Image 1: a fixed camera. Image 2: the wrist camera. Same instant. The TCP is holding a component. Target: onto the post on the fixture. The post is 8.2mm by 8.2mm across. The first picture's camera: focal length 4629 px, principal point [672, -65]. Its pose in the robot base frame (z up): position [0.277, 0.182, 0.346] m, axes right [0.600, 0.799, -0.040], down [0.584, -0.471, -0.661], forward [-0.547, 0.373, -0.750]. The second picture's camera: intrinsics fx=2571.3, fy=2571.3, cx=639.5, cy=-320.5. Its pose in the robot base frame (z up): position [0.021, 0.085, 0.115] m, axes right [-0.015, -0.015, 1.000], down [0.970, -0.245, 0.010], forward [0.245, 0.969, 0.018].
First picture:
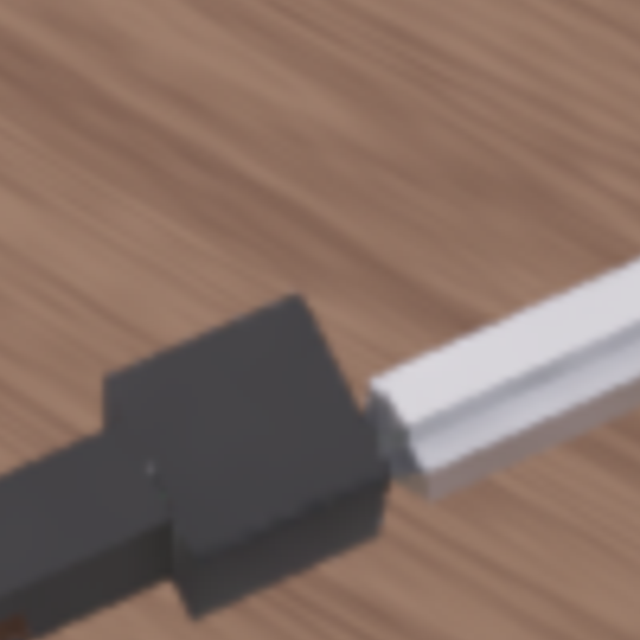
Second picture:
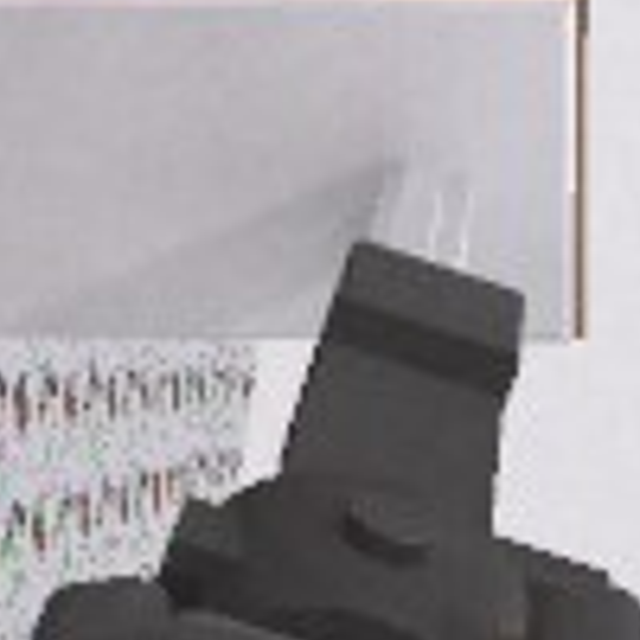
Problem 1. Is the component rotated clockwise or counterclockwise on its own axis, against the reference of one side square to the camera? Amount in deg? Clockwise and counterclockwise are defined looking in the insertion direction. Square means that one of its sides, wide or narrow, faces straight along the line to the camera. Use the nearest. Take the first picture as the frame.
15.9 degrees counterclockwise
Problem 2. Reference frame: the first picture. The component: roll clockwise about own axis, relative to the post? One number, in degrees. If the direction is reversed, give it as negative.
18.8
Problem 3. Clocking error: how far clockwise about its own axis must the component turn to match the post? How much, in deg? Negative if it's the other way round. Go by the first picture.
-18.8
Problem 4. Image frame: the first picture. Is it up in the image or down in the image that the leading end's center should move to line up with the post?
down
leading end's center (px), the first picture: [341, 414]
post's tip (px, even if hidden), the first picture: [373, 453]
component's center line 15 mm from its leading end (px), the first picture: [129, 509]
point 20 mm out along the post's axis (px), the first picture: [89, 582]
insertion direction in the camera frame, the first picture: [0.88, -0.38, 0.28]
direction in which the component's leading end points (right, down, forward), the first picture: [0.88, -0.38, 0.28]
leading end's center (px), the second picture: [412, 348]
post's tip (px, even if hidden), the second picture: [388, 376]
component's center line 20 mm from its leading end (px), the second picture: [391, 450]
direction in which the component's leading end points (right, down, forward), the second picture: [-0.02, -0.09, 1.00]
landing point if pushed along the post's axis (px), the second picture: [412, 344]
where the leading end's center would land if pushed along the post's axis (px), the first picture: [353, 408]
